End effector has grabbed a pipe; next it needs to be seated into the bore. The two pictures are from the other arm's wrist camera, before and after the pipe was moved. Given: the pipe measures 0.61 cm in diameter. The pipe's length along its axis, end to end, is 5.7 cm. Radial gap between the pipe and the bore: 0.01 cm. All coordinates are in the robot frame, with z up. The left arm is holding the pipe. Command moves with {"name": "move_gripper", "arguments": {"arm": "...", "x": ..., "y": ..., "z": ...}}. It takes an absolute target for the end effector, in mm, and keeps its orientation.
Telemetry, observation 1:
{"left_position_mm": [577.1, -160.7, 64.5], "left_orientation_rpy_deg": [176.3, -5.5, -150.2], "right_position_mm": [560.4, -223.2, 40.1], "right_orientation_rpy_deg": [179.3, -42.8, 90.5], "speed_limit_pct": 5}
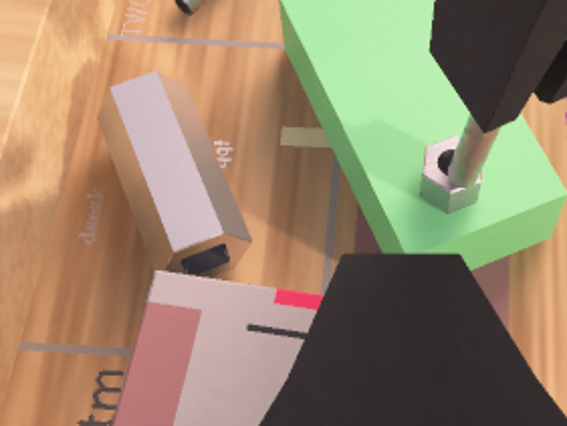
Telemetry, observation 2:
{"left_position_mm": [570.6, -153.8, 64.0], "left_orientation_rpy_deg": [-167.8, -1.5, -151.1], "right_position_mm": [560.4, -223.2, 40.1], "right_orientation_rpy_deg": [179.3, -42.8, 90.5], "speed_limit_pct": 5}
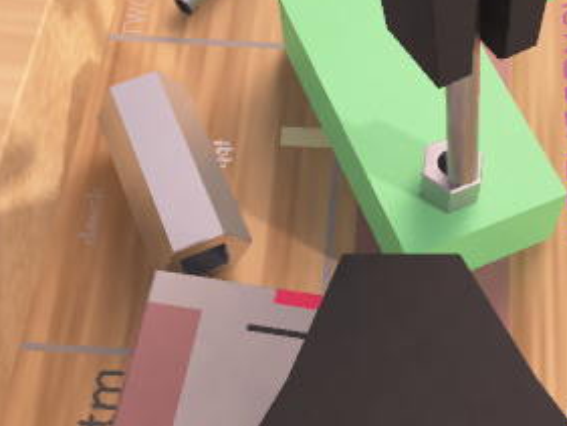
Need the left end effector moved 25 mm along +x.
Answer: {"name": "move_gripper", "arguments": {"arm": "left", "x": 595.6, "y": -153.8, "z": 64.0}}
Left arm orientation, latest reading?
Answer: [-167.8, -1.5, -151.1]
